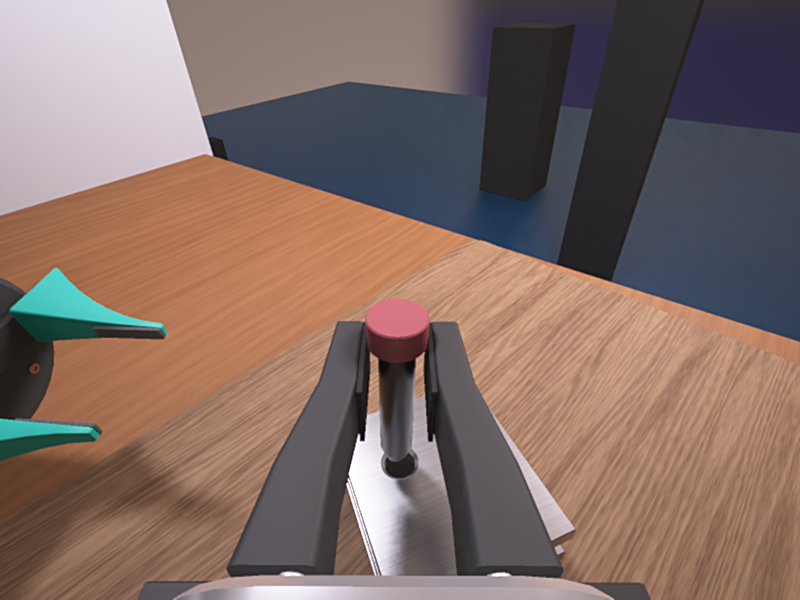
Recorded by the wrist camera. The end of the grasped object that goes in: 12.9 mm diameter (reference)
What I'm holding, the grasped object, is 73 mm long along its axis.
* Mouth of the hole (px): x=399, y=461
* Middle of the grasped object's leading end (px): x=396, y=454
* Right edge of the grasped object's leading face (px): x=405, y=453
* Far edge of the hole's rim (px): x=398, y=448
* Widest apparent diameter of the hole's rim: 31 px
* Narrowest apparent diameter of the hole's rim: 28 px
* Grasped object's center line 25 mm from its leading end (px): x=396, y=415
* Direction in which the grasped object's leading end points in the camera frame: [-0.01, 0.81, 0.59]
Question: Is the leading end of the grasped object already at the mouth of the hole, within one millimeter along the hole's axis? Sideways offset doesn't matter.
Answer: No
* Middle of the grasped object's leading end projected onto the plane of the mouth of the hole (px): x=397, y=464
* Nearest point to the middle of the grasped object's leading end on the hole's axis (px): x=398, y=451
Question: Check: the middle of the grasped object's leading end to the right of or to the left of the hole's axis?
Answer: Left
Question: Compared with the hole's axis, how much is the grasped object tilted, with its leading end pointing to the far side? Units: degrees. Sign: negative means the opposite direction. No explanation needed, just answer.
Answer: -0.6
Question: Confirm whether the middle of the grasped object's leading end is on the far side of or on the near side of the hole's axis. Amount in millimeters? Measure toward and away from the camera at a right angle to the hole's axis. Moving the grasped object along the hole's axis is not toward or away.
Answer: 1.2 mm to the near side
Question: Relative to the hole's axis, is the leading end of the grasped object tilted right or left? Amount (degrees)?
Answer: 2.5° left
